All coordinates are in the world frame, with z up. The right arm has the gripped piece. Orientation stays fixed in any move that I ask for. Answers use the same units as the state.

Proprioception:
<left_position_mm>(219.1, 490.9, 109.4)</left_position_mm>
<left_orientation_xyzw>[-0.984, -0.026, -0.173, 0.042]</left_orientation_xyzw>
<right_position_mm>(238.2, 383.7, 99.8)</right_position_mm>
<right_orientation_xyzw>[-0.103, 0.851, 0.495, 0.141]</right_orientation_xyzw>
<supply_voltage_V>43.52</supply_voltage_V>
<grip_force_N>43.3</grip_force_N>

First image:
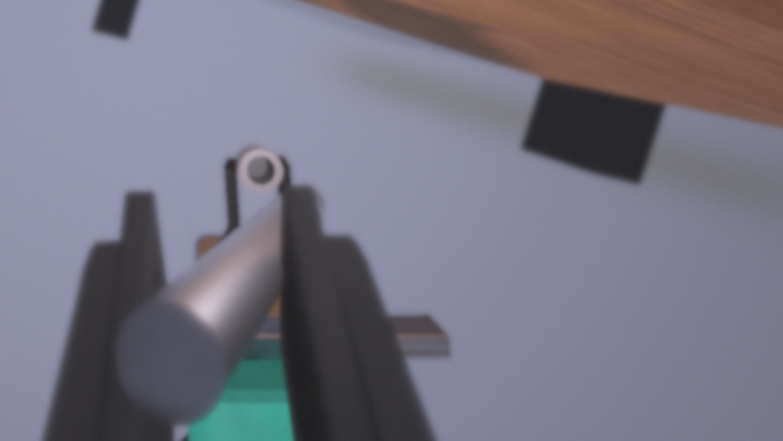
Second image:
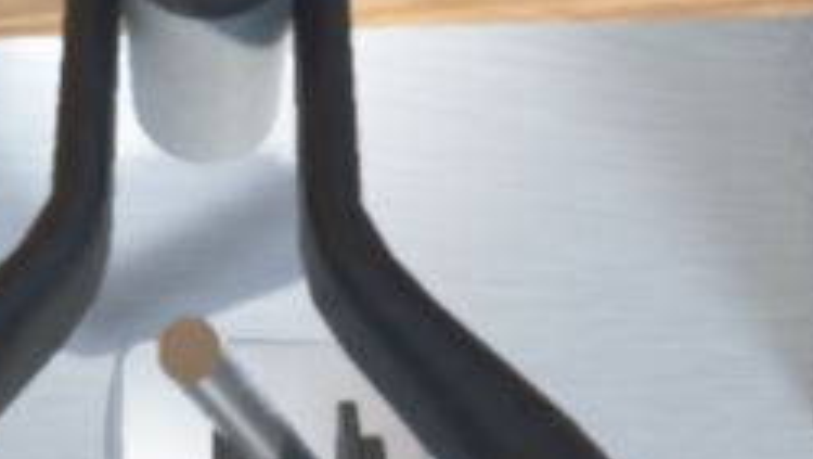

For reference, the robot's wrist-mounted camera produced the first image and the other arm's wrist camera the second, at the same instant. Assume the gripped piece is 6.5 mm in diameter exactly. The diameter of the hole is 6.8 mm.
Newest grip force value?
43.3 N
